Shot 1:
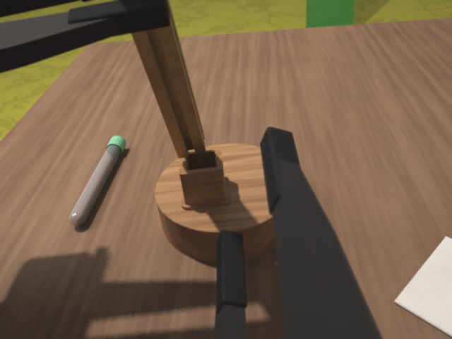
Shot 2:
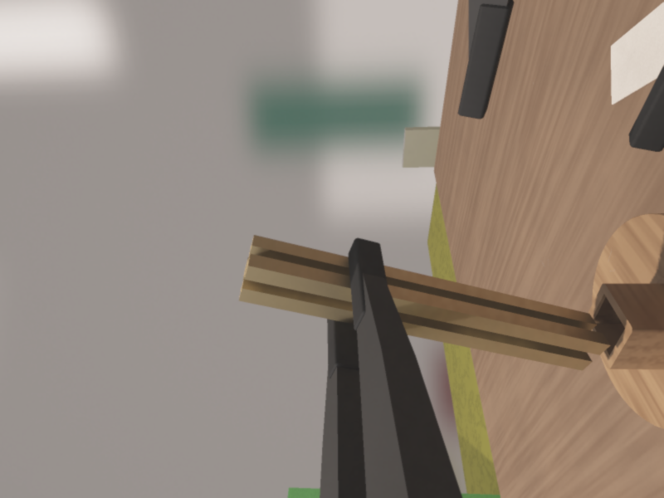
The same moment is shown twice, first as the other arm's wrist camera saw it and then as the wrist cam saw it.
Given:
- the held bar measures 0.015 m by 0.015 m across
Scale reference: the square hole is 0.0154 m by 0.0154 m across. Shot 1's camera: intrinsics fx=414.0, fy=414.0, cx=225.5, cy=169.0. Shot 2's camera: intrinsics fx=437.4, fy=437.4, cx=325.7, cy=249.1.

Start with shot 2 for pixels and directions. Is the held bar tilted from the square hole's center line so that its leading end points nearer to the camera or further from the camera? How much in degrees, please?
18° further
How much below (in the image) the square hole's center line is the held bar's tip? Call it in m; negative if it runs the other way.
0.0059
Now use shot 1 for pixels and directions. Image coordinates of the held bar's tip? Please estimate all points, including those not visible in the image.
x=191, y=144
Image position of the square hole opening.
x=200, y=159
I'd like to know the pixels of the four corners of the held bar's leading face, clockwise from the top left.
x=176, y=136, x=203, y=131, x=206, y=153, x=178, y=158
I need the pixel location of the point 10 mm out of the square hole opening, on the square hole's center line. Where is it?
x=198, y=144
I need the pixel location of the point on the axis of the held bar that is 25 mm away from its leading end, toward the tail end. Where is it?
x=181, y=114
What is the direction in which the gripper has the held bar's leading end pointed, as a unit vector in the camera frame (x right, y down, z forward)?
[0.12, 0.54, 0.83]
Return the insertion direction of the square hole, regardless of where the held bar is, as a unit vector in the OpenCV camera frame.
[0.09, 0.80, 0.59]
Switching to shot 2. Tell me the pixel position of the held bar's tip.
x=586, y=341
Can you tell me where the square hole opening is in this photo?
x=606, y=325
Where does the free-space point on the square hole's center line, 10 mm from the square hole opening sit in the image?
x=577, y=325
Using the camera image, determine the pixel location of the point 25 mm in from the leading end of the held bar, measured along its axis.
x=527, y=329
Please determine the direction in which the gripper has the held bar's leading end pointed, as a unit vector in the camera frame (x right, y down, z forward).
[0.95, 0.22, 0.20]
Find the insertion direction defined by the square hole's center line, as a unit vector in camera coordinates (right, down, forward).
[1.00, -0.01, -0.08]
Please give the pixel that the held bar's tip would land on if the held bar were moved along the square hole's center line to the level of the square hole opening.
x=606, y=342
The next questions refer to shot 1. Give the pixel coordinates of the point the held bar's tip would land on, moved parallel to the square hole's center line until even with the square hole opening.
x=193, y=156
